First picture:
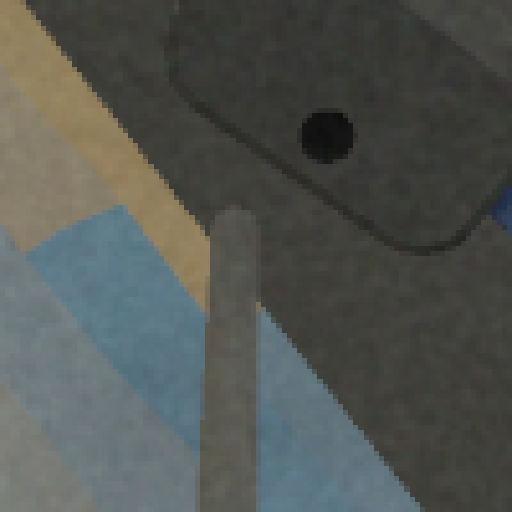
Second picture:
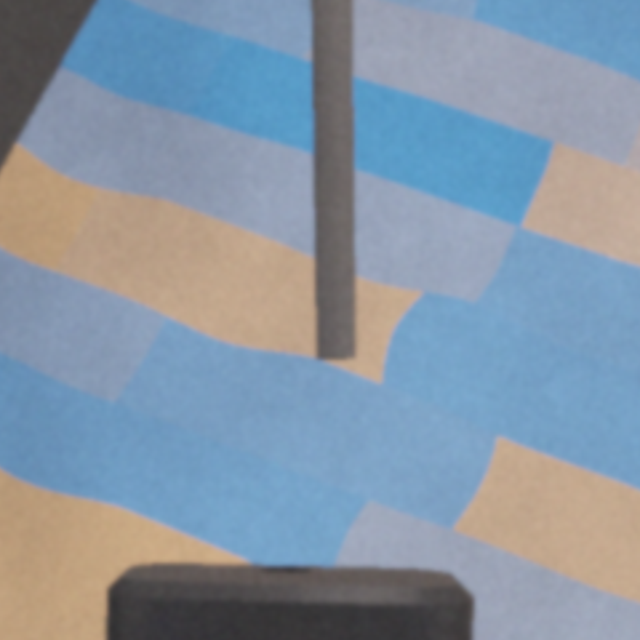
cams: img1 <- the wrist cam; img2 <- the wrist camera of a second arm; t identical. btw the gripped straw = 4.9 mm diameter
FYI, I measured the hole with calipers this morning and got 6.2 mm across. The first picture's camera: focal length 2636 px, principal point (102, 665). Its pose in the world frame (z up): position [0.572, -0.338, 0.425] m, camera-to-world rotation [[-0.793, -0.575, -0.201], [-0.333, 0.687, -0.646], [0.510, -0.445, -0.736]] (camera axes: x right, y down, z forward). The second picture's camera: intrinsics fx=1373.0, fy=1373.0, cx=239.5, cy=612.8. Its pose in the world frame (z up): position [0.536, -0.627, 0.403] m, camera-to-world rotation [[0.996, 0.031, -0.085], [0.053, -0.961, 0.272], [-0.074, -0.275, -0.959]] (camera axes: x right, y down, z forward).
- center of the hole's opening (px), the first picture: (327, 136)
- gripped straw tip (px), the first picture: (234, 230)
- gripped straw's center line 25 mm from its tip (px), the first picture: (232, 310)
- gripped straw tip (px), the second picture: (336, 359)
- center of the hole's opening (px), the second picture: (285, 569)
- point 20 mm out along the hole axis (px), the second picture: (289, 399)
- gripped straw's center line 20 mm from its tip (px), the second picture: (334, 189)
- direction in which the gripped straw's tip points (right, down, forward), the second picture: [0.02, 0.99, 0.16]
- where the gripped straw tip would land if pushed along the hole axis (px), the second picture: (330, 563)
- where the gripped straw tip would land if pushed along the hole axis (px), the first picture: (246, 163)
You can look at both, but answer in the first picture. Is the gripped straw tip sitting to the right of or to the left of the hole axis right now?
left
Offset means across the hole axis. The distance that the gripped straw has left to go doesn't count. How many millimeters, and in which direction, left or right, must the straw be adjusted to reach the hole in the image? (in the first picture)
8.6 mm, right
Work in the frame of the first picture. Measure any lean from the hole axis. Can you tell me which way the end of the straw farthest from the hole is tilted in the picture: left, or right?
Right
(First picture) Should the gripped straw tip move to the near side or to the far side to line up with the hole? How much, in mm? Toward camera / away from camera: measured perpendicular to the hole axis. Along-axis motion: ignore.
4.2 mm to the near side
